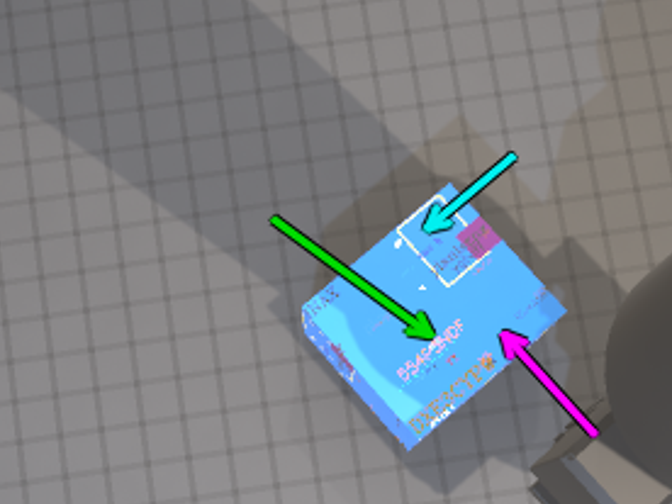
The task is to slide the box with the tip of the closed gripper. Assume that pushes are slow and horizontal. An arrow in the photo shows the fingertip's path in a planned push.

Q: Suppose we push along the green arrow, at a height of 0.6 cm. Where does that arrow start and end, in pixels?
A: From (274, 219) to (430, 334)

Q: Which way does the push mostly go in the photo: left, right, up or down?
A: right

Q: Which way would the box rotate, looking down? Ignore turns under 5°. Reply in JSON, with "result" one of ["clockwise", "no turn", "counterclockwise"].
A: {"result": "no turn"}
